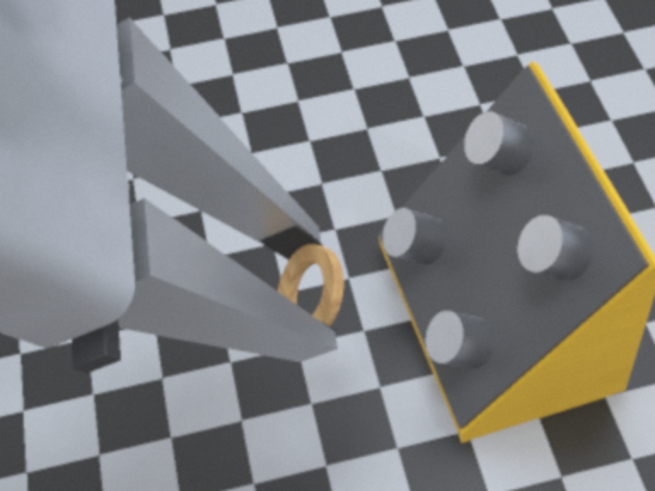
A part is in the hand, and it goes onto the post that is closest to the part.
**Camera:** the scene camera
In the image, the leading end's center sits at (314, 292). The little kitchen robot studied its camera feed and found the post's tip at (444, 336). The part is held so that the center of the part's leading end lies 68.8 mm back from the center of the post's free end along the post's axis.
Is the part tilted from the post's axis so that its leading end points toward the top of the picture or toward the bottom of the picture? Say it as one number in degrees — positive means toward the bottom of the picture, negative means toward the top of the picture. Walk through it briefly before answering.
Leading end at (314, 292)
10 mm back along its center line: (292, 288)
If it were straight, that would be at (292, 288)
The difference has a component of 0.0 px toward the top of the picture
At about 2.75 px/mm, that's 0.0 / 2.75 = 0.0 mm
Its back end leans asin(0.0 / 10) = 0° that way
=> 0
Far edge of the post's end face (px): (426, 333)
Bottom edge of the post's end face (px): (438, 362)
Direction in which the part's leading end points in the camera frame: [0.75, 0.14, 0.65]
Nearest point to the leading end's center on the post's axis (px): (311, 310)
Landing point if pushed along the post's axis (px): (446, 321)
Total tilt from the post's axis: 0 degrees
